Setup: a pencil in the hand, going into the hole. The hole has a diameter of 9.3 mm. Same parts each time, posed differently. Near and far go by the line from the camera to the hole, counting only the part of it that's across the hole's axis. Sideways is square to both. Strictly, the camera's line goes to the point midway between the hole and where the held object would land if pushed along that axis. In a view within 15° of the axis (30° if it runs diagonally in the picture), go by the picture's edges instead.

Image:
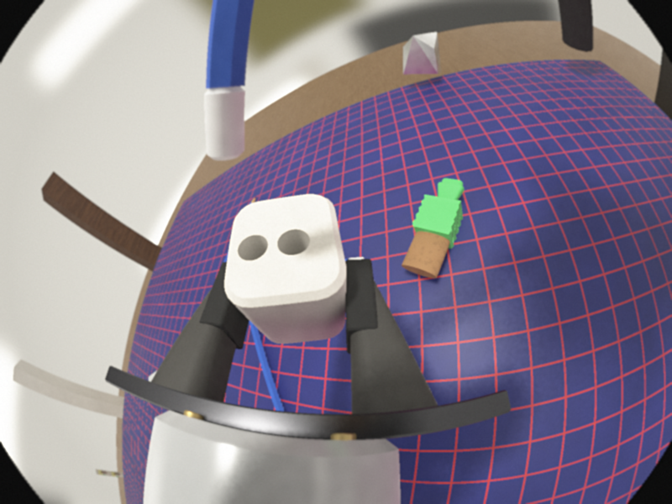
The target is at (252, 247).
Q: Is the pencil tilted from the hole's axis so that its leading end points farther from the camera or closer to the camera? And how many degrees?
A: 8 degrees closer

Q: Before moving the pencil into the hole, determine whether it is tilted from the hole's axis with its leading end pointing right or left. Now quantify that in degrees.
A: 16 degrees left
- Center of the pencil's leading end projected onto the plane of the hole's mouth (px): (261, 245)

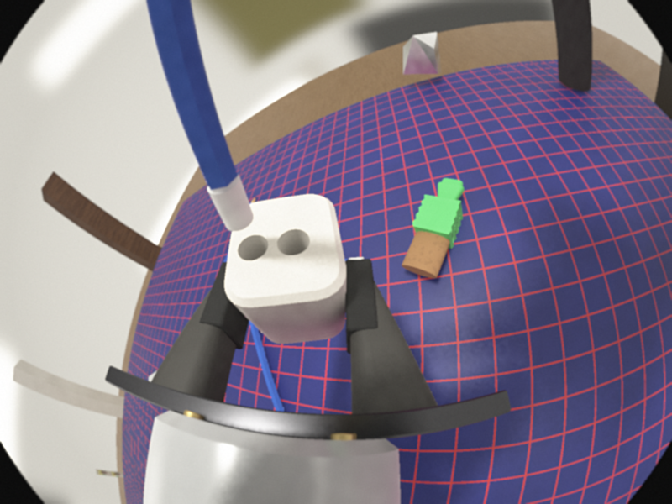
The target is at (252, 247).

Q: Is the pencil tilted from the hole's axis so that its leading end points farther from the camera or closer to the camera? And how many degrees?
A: 0 degrees

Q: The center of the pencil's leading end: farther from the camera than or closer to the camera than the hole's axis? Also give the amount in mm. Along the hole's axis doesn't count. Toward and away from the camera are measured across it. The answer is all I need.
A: 0 mm

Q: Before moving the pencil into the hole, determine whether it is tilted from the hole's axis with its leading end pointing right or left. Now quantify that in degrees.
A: 0 degrees
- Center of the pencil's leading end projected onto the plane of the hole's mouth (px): (252, 247)

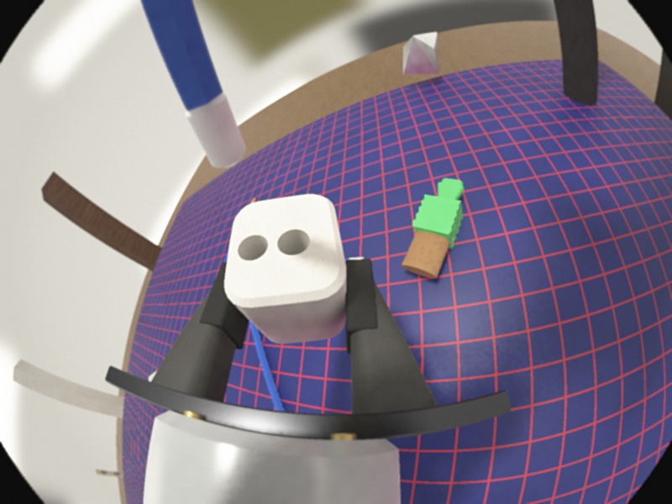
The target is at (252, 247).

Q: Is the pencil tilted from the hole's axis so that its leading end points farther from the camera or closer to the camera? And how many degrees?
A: 5 degrees farther

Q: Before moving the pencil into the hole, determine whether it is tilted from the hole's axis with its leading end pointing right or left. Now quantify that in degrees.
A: 6 degrees right
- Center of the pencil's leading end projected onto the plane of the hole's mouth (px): (264, 246)

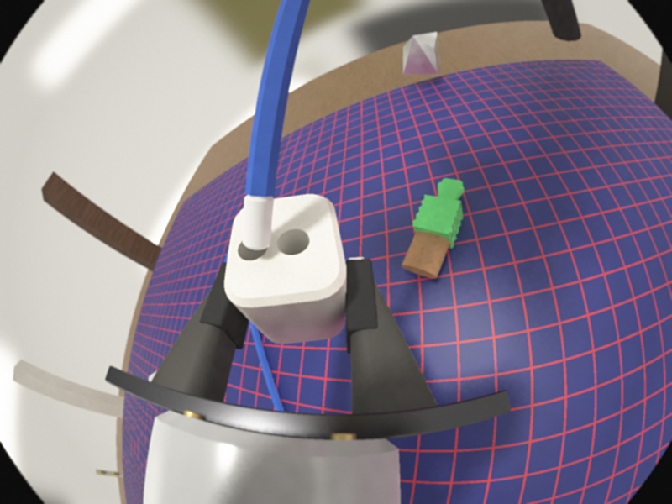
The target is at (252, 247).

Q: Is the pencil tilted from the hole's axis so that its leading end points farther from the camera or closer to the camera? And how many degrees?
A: 24 degrees closer

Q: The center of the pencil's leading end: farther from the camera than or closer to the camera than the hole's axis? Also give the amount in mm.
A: 3 mm closer

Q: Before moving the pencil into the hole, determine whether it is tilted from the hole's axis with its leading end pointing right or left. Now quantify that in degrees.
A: 26 degrees left
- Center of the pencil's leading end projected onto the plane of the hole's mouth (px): (259, 251)

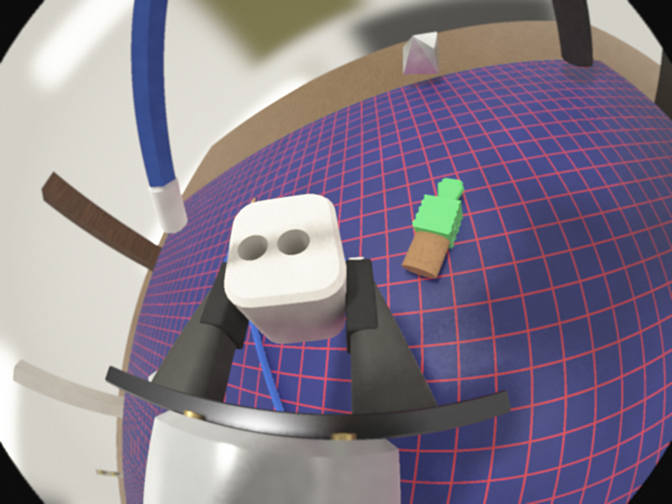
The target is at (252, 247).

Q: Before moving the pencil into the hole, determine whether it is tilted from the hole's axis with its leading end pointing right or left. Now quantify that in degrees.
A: 15 degrees left
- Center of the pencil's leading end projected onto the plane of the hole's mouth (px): (197, 256)

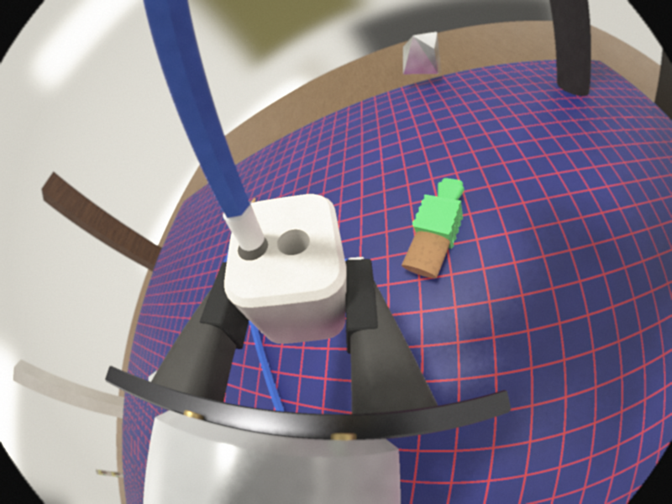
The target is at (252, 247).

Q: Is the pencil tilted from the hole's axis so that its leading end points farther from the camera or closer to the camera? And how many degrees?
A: 1 degree farther

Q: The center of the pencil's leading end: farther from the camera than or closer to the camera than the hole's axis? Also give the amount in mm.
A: 1 mm farther

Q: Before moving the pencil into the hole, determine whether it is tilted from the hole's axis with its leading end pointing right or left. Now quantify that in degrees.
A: 1 degree right
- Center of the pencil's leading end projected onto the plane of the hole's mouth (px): (253, 243)

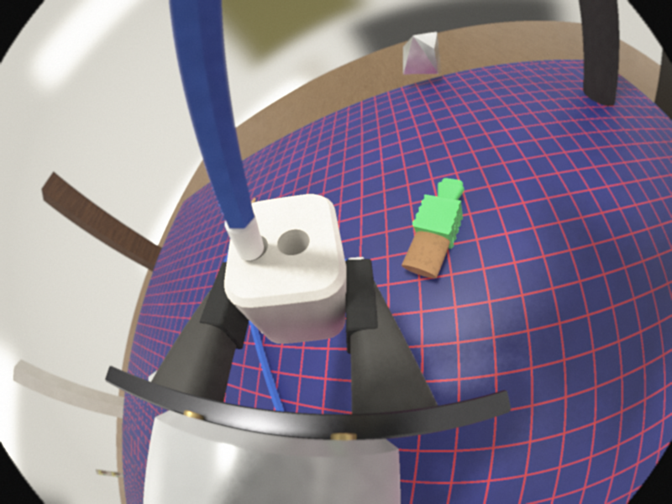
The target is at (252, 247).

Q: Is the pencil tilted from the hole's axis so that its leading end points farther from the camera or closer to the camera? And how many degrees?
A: 7 degrees farther

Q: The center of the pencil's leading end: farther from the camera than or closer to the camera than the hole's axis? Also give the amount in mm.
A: 2 mm closer

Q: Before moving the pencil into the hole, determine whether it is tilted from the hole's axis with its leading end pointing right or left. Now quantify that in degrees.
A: 4 degrees left
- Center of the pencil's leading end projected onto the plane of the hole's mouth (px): (252, 252)
